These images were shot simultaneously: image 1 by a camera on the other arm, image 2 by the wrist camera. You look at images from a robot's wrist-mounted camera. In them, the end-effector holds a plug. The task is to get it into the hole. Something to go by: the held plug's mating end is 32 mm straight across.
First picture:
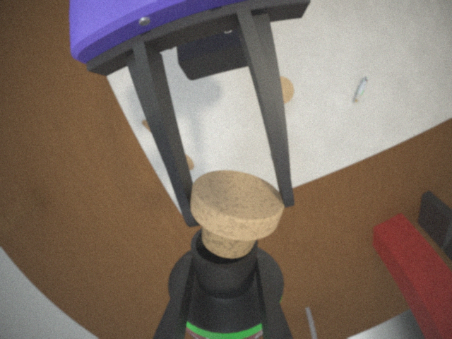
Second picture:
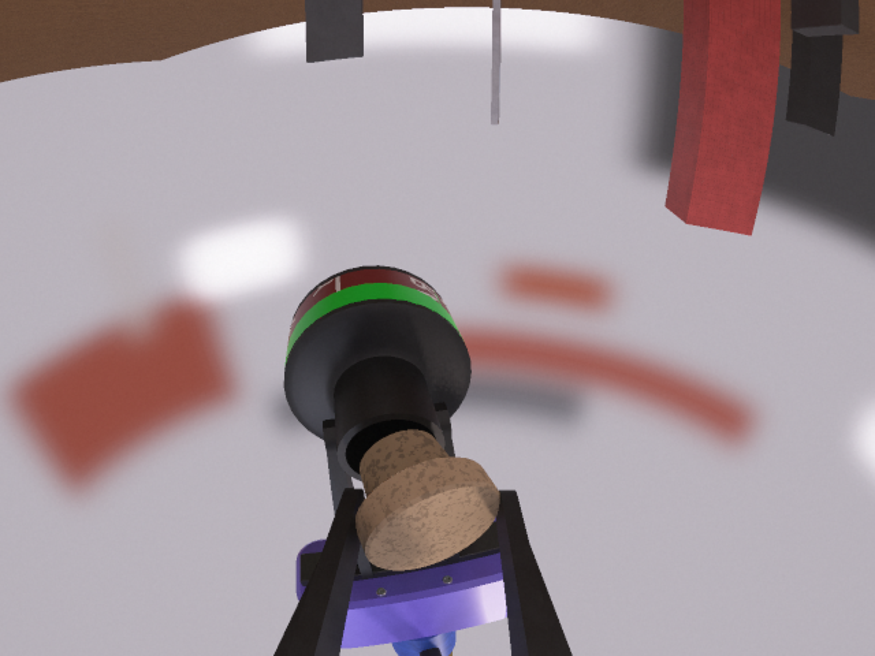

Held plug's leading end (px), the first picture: [227, 238]
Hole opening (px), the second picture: [391, 452]
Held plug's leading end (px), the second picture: [399, 460]
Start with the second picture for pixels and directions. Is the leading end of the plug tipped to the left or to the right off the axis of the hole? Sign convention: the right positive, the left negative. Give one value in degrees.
-12
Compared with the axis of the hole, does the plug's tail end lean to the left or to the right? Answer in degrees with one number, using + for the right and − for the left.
12
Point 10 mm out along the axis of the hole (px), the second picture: [396, 474]
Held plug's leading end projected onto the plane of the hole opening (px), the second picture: [397, 452]
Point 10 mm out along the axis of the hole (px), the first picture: [223, 229]
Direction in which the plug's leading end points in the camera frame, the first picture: [-0.18, 0.89, 0.43]
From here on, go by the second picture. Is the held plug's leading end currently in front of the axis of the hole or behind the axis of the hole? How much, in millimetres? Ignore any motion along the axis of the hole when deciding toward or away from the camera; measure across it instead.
Behind, 0.6 mm
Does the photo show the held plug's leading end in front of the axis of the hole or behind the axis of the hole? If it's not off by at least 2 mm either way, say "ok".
ok
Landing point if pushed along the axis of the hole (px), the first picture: [227, 243]
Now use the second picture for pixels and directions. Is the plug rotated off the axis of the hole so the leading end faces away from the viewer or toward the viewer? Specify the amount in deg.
Toward, 1°
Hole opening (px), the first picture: [224, 242]
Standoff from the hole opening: 3.7 mm
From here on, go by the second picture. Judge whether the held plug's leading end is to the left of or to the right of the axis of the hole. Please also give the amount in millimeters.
Right, 2.1 mm
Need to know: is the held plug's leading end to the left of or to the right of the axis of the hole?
Right
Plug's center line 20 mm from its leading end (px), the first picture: [234, 210]
